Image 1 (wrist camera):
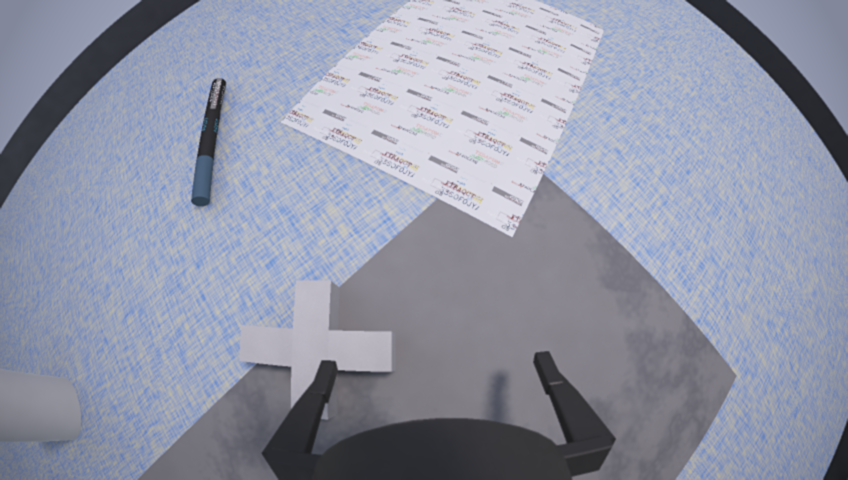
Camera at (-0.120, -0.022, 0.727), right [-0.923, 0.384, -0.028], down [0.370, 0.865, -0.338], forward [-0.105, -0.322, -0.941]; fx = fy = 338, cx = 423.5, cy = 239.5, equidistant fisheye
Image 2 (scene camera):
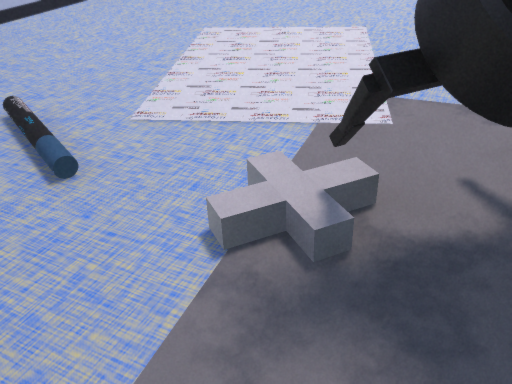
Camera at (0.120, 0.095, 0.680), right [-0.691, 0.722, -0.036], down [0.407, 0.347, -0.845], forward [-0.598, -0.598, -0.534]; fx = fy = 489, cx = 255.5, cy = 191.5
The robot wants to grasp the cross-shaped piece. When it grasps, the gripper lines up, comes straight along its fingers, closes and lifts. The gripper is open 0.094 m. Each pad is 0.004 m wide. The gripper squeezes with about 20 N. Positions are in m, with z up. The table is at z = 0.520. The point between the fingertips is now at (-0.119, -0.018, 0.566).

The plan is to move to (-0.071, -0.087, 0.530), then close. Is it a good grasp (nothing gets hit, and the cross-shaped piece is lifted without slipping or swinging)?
Yes.

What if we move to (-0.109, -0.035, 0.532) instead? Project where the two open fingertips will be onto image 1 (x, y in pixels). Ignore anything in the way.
(328, 343) and (489, 339)

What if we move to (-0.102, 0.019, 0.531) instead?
(351, 431) and (515, 426)
